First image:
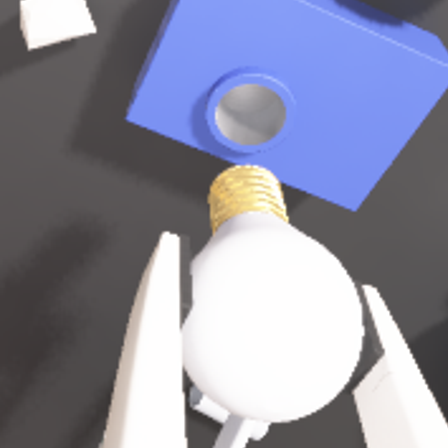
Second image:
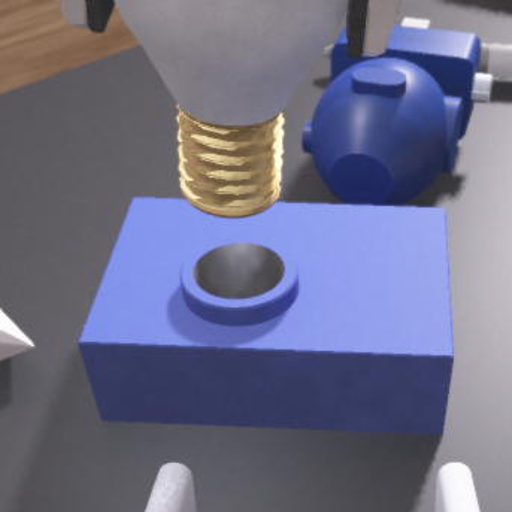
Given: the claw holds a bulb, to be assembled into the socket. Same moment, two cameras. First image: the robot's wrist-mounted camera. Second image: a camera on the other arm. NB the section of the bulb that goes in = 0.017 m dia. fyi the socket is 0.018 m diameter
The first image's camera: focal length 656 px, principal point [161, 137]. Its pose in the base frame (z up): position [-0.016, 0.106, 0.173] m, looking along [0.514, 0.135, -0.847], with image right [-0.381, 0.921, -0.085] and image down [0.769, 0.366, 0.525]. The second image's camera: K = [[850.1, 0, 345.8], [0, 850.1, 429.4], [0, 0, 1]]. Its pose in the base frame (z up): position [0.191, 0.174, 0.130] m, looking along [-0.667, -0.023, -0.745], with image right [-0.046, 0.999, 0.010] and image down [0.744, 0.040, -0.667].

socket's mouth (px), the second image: [239, 270]
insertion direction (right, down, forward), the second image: [-0.01, 0.67, 0.74]
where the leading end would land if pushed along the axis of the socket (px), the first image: [242, 140]
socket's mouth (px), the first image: [250, 115]
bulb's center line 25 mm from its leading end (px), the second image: [230, 46]
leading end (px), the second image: [230, 192]
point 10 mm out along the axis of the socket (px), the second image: [234, 227]
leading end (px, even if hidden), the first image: [244, 192]
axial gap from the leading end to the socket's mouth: 22.4 mm
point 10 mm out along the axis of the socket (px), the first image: [251, 136]
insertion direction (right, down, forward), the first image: [0.08, -0.52, 0.85]
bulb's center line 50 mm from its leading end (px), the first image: [275, 378]
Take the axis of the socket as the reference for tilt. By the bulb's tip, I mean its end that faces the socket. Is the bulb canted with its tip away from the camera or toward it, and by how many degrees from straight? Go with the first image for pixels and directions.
Tip toward the camera, 3°
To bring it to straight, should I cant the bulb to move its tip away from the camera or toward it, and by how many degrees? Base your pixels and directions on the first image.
Tip away from the camera, 3°
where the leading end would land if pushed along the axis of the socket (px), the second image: [241, 295]
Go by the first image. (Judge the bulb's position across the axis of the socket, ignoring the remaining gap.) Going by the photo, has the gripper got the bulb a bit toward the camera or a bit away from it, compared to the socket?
A bit away from the camera, 7.4 mm.
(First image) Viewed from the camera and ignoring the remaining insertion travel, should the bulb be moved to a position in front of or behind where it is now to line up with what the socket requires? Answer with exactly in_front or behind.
in_front
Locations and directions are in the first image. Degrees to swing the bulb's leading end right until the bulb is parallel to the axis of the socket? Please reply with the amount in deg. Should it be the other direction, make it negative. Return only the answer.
5
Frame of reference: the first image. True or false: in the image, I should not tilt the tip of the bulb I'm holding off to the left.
True
